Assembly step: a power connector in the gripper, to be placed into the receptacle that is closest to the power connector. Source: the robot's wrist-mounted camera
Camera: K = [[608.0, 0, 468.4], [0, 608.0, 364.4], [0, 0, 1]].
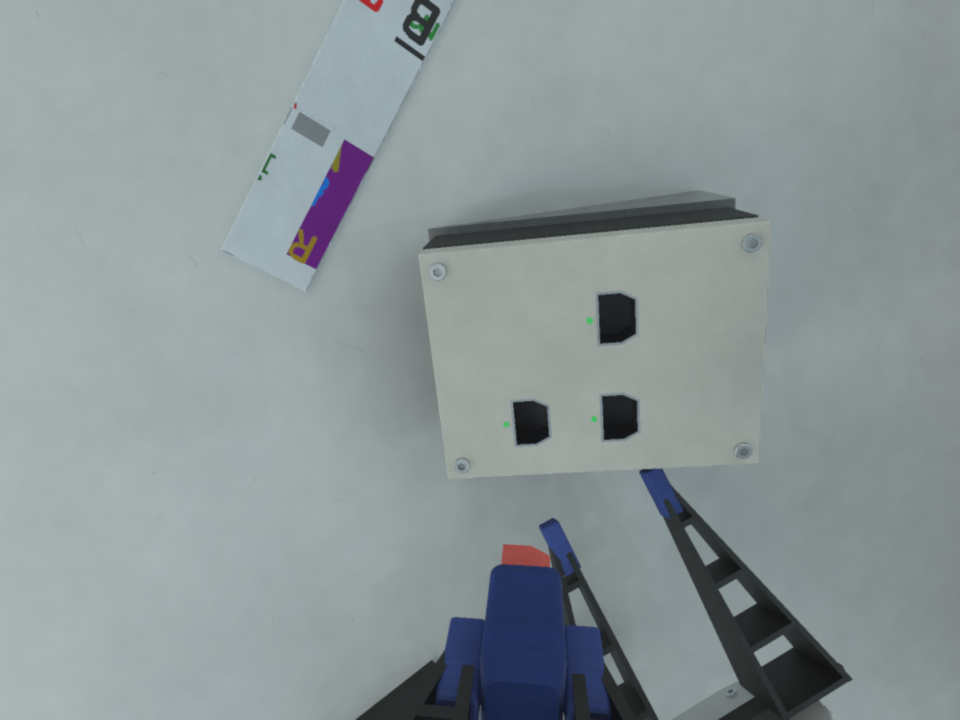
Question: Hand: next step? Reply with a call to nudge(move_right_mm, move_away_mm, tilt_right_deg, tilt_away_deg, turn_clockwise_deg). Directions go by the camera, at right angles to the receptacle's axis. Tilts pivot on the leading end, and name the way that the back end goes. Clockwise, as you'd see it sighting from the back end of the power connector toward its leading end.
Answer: nudge(1.9, -4.7, 1, 2, -6)

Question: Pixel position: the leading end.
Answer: (525, 573)

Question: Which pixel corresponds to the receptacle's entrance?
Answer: (531, 422)

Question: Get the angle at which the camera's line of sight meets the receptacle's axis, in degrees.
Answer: 25

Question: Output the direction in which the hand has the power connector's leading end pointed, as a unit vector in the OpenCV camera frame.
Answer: [0.11, -0.30, 0.95]

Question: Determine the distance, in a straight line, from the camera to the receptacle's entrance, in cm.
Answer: 20.2 cm

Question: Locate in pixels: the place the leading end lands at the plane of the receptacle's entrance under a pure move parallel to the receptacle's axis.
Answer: (525, 435)
